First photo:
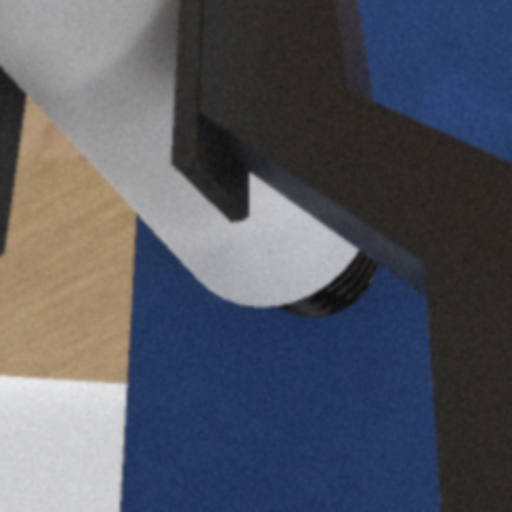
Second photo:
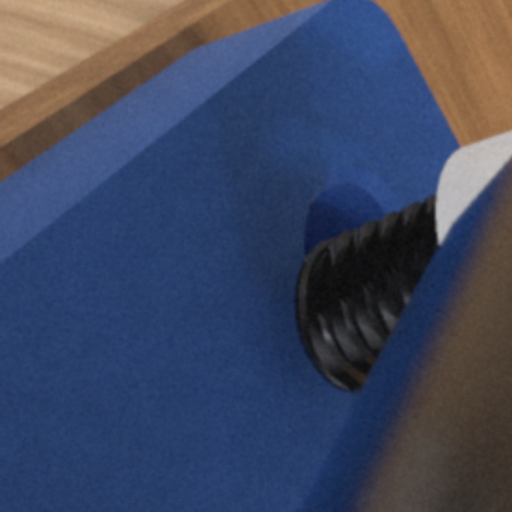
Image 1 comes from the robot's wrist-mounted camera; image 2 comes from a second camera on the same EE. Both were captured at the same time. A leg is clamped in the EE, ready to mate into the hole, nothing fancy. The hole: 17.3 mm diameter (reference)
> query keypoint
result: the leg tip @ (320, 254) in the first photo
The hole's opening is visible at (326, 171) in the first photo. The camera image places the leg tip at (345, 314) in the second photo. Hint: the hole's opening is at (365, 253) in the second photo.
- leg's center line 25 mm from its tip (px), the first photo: (254, 178)
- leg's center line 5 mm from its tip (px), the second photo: (388, 297)
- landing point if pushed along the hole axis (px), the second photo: (312, 324)
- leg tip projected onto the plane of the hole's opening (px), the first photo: (327, 263)

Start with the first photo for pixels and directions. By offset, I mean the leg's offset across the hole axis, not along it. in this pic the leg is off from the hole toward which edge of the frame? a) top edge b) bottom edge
b

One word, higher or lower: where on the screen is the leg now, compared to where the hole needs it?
lower

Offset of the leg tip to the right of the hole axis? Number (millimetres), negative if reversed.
+0.7

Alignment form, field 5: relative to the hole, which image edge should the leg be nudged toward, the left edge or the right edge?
Left edge

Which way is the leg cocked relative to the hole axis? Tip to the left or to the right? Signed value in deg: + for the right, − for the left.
+3.9

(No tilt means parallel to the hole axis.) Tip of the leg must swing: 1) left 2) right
1

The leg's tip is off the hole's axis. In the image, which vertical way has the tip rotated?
Down

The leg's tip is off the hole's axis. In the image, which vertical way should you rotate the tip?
Up
